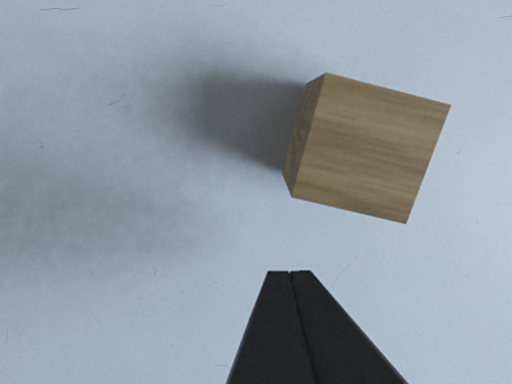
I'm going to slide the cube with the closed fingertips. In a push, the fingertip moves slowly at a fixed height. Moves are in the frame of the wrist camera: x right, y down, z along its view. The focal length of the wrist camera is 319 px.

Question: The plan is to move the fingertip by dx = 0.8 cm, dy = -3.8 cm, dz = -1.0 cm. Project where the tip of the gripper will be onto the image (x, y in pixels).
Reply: (318, 155)

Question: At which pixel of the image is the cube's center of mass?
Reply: (350, 146)

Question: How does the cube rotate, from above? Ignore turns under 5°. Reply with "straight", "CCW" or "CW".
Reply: CW

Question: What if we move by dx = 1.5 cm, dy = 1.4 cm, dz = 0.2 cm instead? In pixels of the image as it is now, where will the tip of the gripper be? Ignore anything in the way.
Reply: (333, 319)

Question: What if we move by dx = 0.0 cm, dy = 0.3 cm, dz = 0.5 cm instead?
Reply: (287, 282)
